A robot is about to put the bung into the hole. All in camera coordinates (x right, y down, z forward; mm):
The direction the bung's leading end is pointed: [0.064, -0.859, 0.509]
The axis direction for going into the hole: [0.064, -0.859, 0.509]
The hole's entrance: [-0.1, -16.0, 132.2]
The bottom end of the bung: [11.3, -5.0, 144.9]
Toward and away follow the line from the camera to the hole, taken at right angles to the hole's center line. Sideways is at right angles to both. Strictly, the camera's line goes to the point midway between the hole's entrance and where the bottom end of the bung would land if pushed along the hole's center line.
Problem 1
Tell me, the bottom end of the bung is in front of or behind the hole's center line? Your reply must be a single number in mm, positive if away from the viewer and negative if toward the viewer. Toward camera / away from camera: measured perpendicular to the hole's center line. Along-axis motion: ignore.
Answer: 17
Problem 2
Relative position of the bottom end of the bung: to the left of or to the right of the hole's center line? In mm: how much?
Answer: Right, 12 mm
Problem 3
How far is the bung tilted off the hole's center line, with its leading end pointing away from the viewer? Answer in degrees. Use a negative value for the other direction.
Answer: 0
